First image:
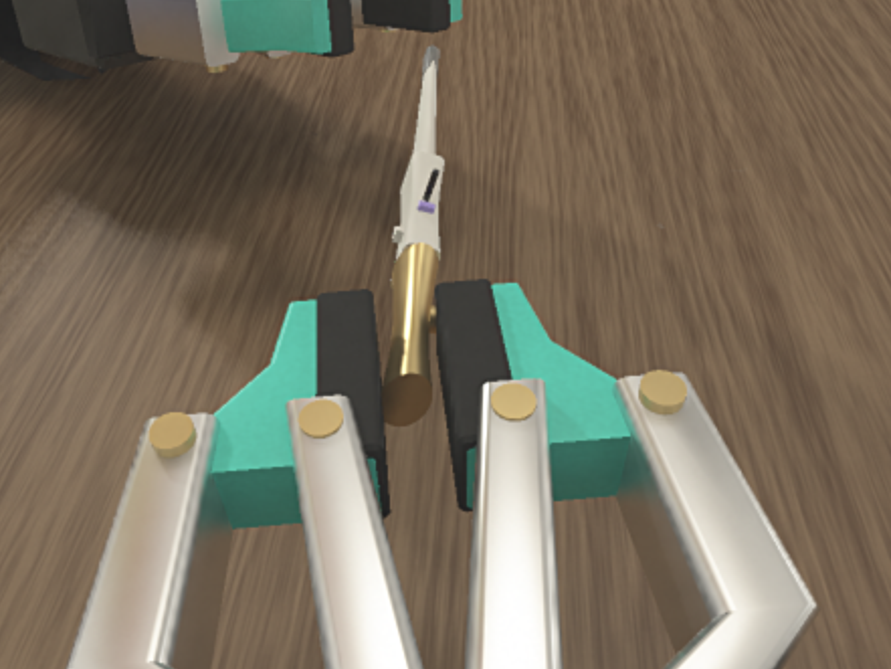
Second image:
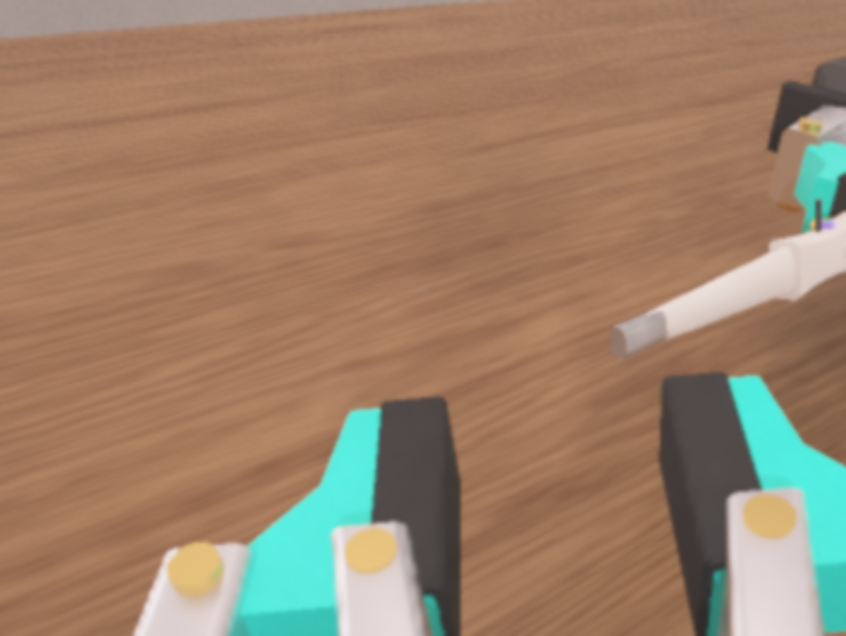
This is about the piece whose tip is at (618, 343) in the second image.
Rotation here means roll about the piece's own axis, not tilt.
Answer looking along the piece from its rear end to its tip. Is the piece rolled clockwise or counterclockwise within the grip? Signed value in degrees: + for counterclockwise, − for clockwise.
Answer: -18
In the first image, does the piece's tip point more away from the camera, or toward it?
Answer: Away
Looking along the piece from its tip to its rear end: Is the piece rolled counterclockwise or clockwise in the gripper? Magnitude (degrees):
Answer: Counterclockwise, 18°
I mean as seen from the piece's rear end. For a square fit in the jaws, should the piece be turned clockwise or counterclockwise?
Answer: Counterclockwise
